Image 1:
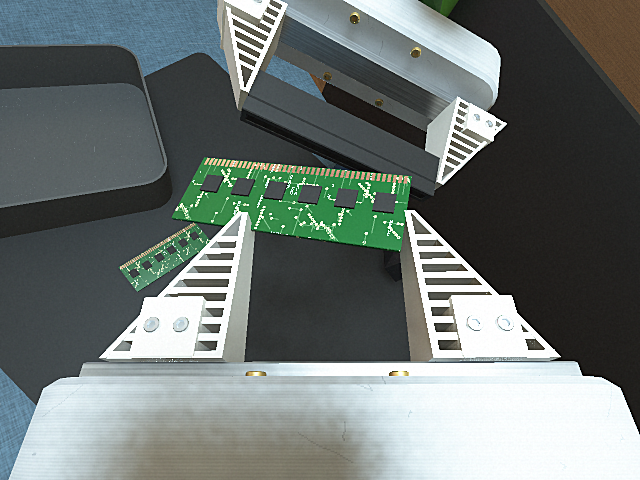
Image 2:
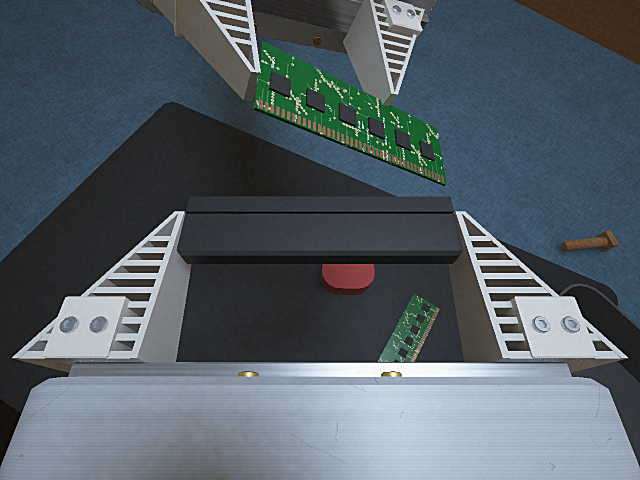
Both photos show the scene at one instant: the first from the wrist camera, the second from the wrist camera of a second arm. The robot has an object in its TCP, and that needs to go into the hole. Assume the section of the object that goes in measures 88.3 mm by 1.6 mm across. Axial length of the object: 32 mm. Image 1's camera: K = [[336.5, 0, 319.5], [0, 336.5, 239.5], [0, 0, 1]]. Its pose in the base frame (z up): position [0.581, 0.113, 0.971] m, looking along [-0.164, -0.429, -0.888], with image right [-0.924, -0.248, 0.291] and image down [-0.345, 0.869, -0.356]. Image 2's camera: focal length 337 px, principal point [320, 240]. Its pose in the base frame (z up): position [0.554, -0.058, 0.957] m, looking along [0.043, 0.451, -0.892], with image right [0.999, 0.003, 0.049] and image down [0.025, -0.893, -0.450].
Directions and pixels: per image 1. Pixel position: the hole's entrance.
[340, 159]

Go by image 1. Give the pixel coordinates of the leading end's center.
[300, 167]

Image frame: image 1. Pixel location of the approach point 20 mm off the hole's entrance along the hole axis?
[329, 196]

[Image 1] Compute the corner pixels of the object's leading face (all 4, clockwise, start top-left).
[208, 157], [406, 175], [405, 178], [210, 160]

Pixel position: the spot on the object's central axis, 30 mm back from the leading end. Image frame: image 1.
[278, 228]

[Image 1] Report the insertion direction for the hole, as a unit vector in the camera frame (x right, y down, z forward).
[0.27, -0.89, 0.37]

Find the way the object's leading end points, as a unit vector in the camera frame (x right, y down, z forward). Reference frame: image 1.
[0.24, -0.85, 0.47]

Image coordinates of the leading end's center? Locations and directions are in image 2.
[364, 152]

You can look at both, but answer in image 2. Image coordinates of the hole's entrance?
[320, 202]

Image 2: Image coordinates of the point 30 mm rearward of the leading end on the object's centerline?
[361, 95]

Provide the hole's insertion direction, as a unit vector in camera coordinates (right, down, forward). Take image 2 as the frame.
[0.00, 0.86, -0.50]

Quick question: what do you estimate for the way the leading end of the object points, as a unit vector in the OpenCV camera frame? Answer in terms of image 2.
[-0.01, 0.91, -0.41]

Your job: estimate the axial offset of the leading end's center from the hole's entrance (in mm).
18 mm

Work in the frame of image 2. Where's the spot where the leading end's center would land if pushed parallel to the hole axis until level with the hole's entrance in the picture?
[367, 188]

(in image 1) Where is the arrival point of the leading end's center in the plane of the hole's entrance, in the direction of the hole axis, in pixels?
[312, 133]

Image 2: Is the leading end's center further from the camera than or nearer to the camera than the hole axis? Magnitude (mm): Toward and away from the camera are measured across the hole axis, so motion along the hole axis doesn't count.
nearer, 7 mm

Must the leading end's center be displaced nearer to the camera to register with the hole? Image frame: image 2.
no

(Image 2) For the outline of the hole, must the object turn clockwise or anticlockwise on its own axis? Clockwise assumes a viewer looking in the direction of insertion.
clockwise

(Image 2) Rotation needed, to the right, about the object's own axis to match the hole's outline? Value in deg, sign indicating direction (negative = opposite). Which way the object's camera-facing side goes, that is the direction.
-29.4

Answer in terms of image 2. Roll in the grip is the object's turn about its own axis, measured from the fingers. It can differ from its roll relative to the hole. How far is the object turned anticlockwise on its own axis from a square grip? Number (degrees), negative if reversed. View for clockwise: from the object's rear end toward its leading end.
7.3

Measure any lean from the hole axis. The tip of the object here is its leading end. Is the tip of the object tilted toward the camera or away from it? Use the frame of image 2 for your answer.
away

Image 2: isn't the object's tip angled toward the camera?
no

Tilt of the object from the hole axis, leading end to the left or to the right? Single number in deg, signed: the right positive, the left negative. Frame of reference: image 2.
-1.2
